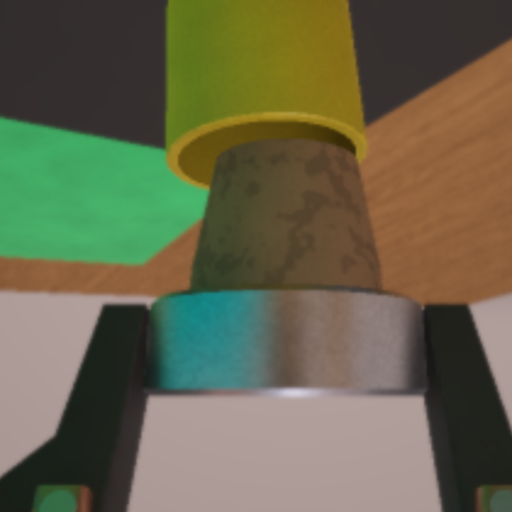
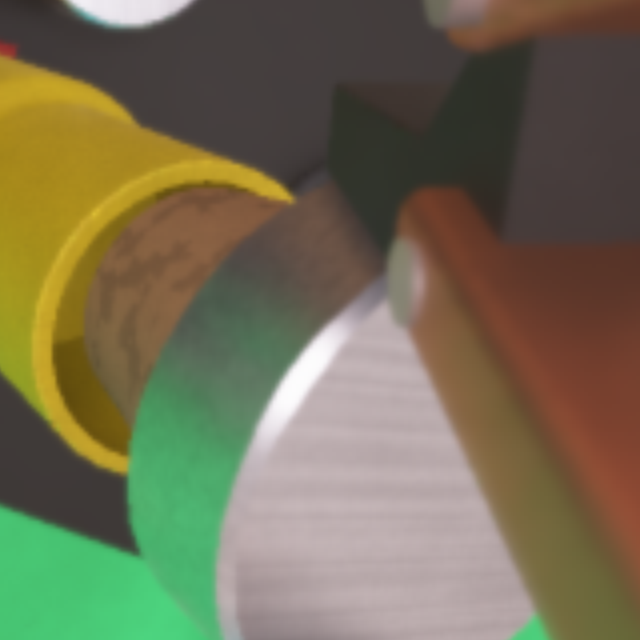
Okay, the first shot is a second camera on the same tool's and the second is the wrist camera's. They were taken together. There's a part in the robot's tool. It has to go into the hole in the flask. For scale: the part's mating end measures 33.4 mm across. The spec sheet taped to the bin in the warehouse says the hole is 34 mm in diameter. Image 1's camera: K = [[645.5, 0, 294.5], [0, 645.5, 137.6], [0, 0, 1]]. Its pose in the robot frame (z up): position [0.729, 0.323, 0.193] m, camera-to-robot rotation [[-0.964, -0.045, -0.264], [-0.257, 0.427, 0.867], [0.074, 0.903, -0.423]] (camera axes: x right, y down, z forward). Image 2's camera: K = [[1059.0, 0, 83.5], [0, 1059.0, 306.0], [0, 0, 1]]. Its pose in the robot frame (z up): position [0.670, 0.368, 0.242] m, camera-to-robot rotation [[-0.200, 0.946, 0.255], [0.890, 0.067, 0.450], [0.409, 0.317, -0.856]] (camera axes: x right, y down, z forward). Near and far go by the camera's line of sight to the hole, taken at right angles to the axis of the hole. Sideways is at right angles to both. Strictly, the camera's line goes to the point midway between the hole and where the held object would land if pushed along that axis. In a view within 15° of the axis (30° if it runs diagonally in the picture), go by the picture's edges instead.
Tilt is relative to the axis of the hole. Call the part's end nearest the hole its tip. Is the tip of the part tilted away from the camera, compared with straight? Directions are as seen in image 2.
No
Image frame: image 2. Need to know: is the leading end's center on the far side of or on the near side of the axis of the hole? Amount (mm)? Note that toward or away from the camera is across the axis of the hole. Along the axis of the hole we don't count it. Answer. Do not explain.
3 mm to the near side
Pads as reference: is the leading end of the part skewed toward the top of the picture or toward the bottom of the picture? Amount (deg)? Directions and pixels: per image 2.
0.0°
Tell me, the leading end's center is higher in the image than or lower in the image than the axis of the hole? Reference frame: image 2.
Higher
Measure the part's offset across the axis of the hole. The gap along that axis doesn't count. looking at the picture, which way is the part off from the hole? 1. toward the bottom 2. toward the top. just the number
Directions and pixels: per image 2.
2
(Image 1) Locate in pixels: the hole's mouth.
(267, 160)
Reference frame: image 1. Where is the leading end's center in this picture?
(286, 164)
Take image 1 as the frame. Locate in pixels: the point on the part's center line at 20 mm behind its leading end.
(286, 270)
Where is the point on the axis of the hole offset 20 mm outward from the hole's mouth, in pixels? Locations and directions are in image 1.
(273, 263)
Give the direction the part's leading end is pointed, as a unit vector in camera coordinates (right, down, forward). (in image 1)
[0.00, -0.93, 0.37]
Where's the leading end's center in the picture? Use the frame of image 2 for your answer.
(189, 302)
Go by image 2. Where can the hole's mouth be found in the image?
(188, 326)
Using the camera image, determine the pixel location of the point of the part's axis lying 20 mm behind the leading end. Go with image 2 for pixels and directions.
(301, 379)
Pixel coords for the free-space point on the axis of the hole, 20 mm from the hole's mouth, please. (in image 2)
(288, 394)
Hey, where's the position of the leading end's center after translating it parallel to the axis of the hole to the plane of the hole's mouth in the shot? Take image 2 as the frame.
(182, 298)
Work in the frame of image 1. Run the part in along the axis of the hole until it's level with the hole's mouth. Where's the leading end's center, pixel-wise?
(286, 157)
